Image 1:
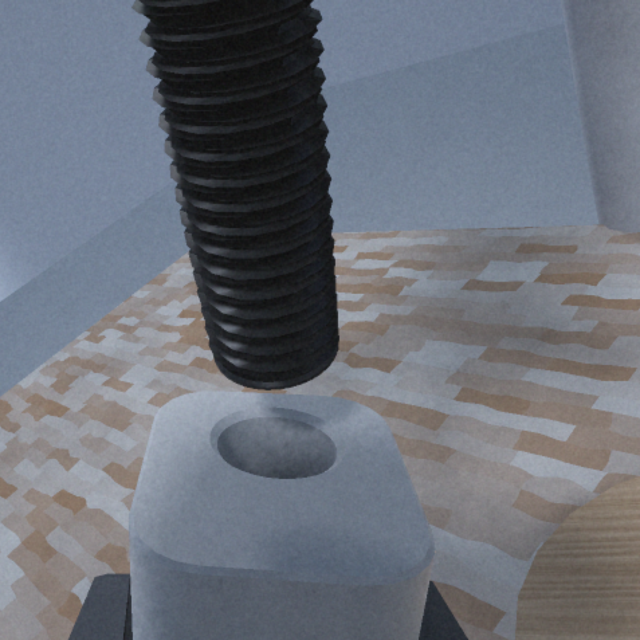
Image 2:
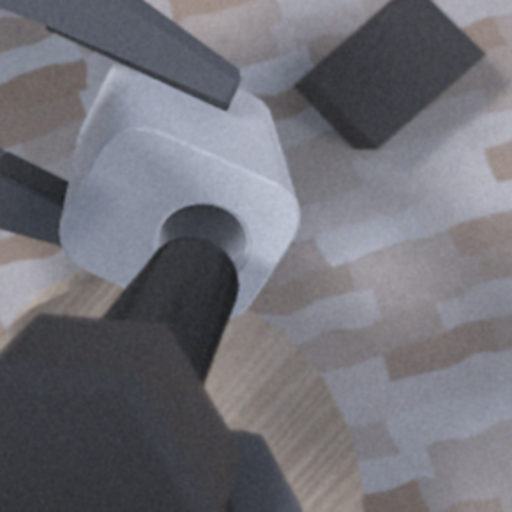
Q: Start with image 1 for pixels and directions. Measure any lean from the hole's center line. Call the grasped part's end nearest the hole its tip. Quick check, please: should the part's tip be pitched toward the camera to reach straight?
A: Yes

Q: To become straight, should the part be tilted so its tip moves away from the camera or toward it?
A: It should be tilted so its tip moves toward the camera.

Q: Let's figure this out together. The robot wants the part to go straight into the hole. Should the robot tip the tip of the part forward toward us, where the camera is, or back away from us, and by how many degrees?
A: Forward toward us, 19 degrees.

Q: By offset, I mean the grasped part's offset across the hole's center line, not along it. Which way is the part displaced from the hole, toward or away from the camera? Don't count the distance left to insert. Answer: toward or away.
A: toward

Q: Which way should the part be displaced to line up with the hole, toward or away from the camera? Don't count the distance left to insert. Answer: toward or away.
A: away

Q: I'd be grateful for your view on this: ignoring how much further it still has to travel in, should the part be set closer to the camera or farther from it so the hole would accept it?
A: farther

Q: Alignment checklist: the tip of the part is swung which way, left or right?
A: right

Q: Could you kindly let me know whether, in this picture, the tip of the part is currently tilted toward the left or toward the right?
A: The tip is tilted toward the right.

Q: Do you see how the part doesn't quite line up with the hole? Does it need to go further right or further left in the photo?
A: It needs to go further right.
